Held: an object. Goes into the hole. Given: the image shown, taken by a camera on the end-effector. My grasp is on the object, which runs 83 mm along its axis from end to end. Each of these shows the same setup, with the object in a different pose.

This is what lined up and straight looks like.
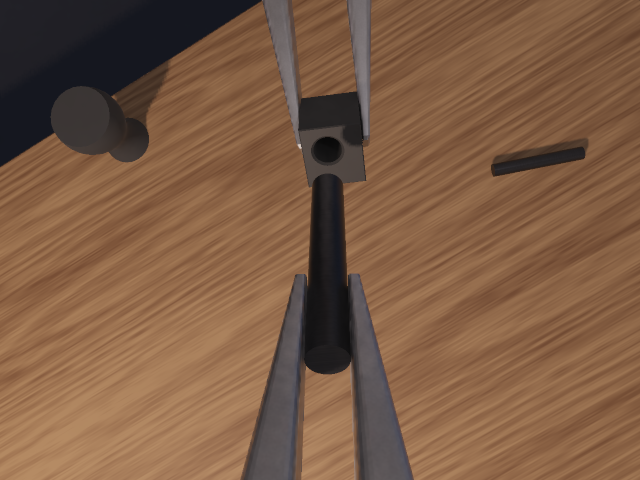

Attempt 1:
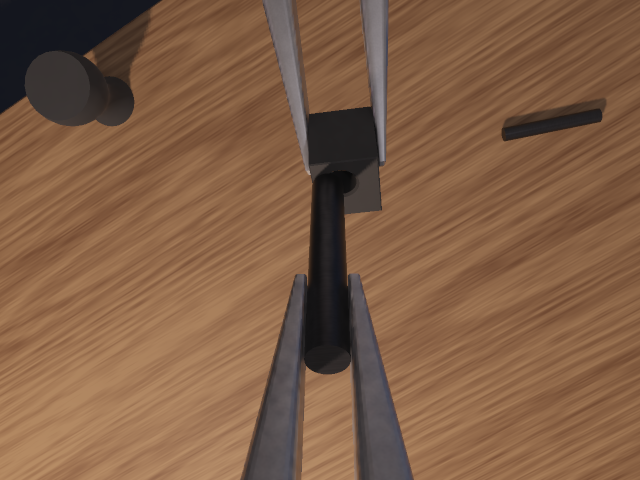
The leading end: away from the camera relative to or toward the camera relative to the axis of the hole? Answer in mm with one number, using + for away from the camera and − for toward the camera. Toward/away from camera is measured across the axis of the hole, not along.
-1
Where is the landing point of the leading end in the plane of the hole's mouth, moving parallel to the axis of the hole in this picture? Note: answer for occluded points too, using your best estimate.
(327, 183)
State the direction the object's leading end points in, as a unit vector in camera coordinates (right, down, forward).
[0.00, -0.63, 0.77]

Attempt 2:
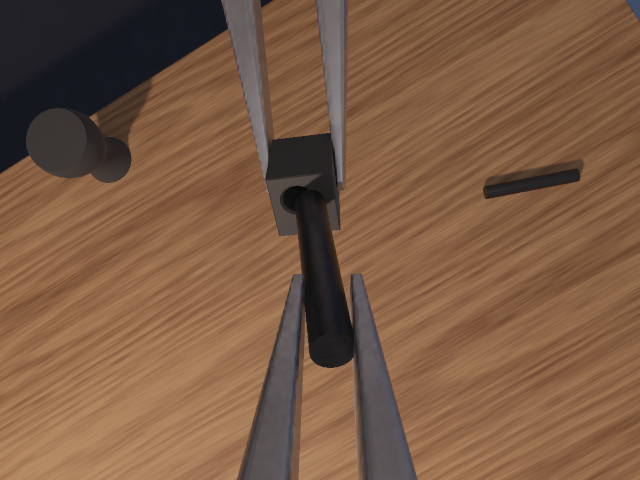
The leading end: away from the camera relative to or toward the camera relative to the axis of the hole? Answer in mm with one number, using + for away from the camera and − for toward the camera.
-1
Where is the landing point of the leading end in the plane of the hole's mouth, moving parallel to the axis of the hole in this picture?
(310, 198)
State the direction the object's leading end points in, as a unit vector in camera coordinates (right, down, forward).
[-0.10, -0.52, 0.85]

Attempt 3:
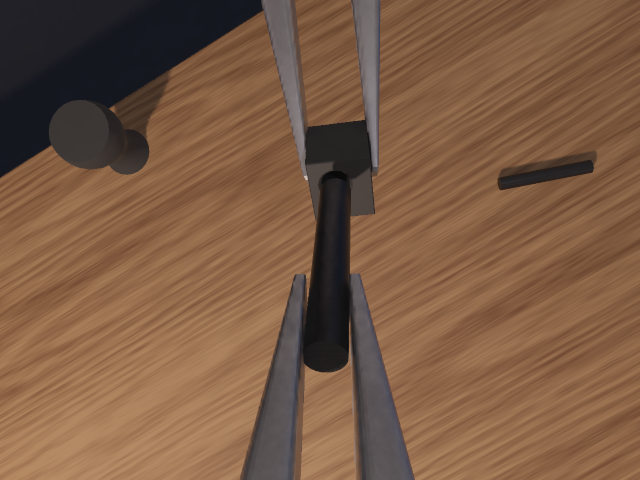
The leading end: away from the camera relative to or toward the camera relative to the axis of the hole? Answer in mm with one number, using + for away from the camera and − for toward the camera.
-5
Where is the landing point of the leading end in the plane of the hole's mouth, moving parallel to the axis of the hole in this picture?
(335, 175)
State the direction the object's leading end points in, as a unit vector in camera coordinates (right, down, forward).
[0.04, -0.60, 0.80]

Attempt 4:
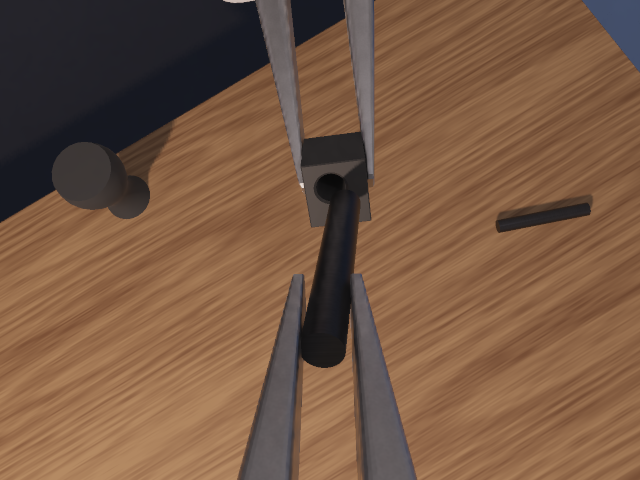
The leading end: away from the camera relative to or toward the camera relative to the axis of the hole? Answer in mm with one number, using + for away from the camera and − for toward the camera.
2
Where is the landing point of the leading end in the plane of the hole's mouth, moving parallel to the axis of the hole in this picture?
(344, 191)
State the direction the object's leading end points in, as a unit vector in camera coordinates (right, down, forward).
[0.10, -0.53, 0.85]

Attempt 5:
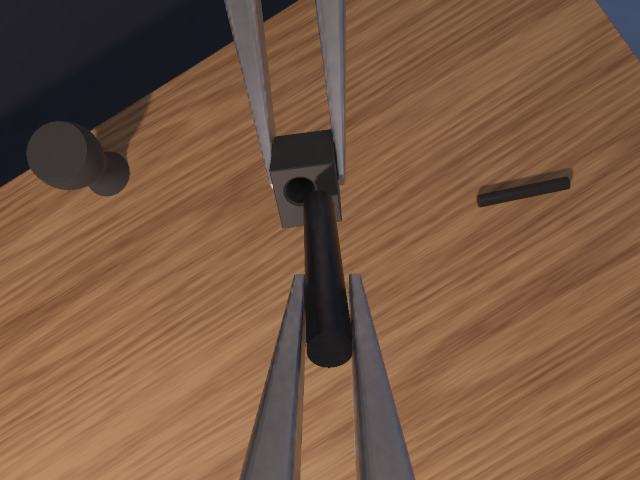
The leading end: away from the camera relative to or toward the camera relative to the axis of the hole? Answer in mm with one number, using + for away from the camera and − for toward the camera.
-1
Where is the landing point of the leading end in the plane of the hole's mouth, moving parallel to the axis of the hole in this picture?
(318, 190)
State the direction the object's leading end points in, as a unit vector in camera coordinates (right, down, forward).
[-0.05, -0.52, 0.85]

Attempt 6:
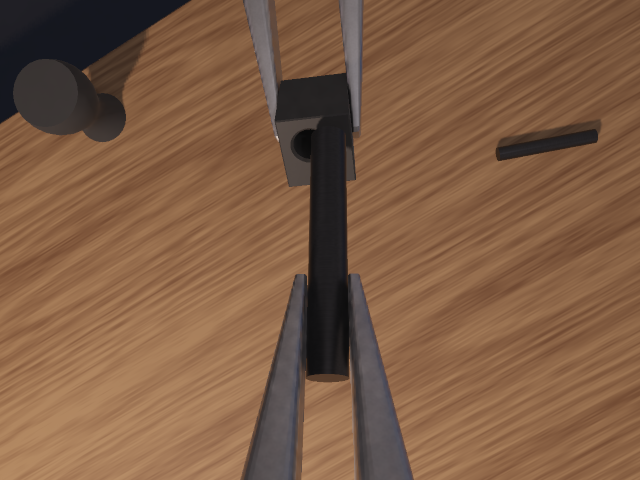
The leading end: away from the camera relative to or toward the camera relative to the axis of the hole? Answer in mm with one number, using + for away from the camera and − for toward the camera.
-6
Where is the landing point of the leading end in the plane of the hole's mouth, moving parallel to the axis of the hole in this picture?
(328, 131)
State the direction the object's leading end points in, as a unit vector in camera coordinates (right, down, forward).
[0.00, -0.90, 0.43]

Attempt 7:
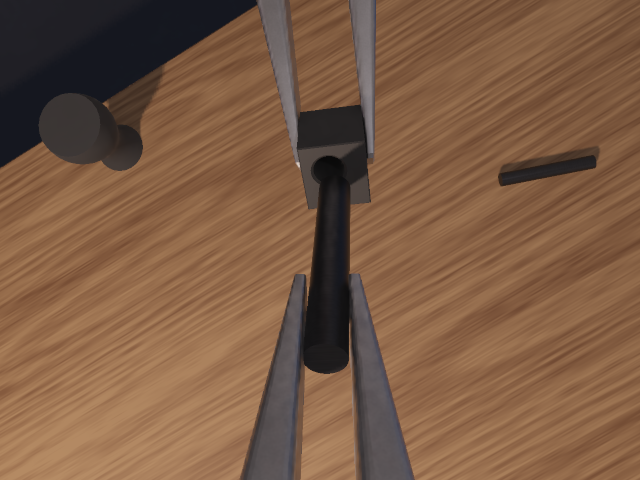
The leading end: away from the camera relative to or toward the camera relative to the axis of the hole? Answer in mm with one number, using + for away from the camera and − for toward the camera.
4
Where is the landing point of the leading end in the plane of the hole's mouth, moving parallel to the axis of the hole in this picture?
(334, 179)
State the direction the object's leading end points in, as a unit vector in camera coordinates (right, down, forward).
[0.04, -0.62, 0.78]
